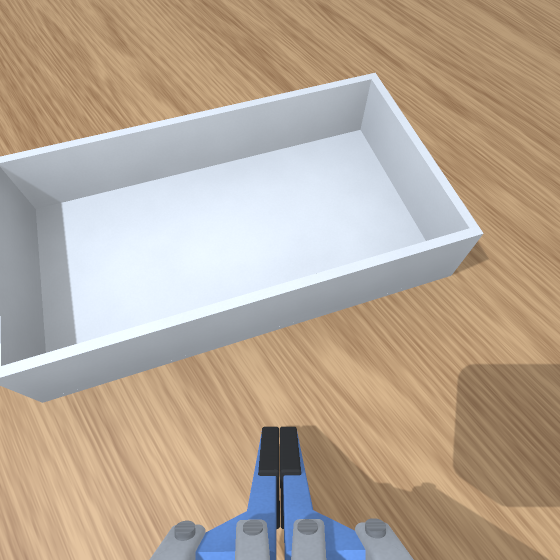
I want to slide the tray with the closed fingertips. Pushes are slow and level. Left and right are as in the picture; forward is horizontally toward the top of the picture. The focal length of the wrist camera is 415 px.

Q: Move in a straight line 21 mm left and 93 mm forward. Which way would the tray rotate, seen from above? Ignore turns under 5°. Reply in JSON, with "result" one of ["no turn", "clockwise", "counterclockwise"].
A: {"result": "no turn"}

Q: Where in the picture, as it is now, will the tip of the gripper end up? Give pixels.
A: (233, 233)

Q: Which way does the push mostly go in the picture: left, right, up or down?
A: up

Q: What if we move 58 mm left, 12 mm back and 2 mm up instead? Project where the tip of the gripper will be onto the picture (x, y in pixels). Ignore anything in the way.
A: (107, 486)

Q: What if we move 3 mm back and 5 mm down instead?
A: (279, 460)

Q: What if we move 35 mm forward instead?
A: (279, 355)
